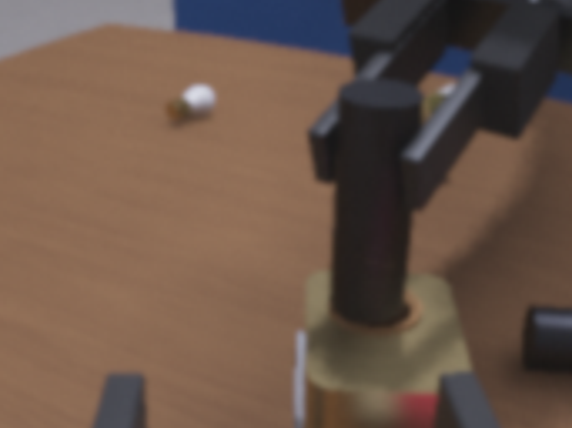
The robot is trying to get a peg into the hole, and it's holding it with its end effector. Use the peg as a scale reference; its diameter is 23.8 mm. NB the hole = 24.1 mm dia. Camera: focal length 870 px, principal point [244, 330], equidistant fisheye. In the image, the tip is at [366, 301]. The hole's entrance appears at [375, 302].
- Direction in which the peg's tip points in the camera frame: [0.01, 0.82, 0.57]
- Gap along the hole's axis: 4 mm
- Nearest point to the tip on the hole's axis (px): [376, 292]
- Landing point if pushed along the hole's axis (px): [365, 311]
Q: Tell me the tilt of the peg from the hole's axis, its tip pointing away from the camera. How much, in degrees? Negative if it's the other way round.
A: +2.1
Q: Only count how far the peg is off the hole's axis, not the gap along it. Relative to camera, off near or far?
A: Near
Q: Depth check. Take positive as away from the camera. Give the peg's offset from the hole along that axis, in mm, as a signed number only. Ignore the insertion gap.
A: -6
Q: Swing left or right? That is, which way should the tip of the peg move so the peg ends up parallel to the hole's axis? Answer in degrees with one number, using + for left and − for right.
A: +0.5
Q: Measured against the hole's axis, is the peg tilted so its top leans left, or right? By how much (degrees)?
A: 0.5° left
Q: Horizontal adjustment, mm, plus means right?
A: 3 mm
